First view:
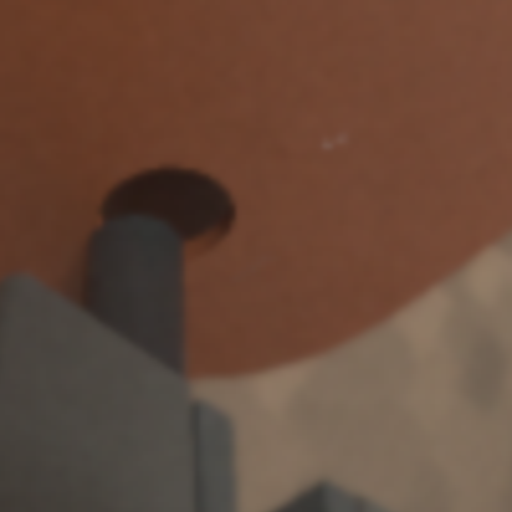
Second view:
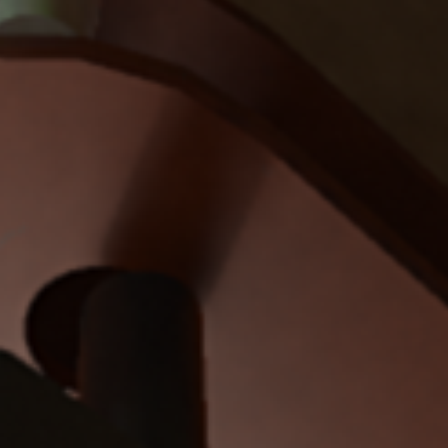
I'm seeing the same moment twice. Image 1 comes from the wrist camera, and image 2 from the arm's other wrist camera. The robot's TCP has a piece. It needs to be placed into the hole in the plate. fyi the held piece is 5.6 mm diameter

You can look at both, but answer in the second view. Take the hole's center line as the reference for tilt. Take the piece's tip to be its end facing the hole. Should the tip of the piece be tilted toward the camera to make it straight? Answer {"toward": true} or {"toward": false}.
{"toward": false}

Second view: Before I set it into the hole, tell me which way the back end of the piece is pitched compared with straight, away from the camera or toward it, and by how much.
Away from the camera by 4.1°

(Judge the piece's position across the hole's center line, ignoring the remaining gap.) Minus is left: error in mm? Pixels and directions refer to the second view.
2 mm

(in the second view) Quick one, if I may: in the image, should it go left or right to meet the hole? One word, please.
left

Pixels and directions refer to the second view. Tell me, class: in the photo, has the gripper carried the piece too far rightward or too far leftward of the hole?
It has carried it too far rightward.

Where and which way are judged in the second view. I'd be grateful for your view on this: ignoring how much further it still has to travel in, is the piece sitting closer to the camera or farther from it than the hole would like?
closer

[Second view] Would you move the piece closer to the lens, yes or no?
No

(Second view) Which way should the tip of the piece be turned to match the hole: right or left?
Right
